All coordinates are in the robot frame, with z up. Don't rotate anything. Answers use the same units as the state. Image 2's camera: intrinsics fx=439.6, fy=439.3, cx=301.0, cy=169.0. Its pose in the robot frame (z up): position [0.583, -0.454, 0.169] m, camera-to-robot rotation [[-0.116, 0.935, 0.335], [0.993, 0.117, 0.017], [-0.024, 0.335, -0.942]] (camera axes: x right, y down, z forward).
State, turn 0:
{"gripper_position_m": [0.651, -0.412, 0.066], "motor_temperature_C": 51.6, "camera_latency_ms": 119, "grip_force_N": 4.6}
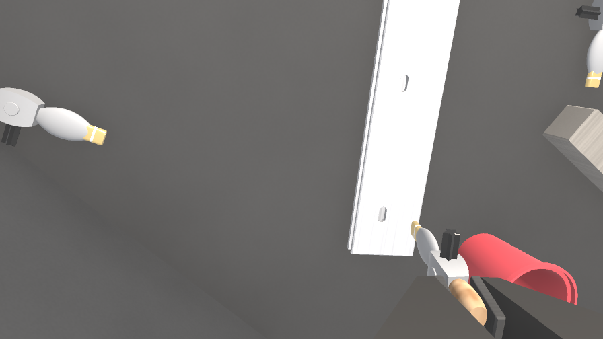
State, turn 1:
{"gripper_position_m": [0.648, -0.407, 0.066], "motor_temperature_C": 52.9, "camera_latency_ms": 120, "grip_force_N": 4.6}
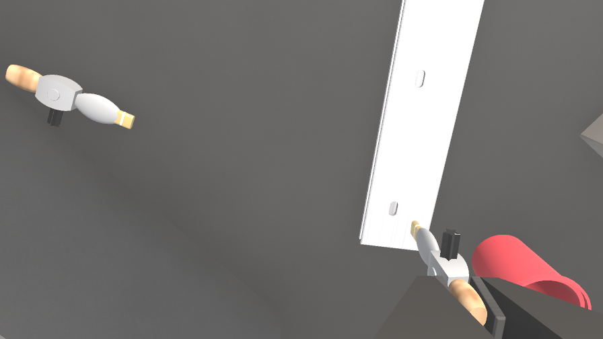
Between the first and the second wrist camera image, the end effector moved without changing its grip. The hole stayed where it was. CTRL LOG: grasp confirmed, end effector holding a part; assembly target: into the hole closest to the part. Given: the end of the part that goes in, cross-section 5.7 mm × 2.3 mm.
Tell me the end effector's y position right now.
-0.407
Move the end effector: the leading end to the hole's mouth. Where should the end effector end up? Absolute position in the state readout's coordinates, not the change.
[0.653, -0.409, 0.041]
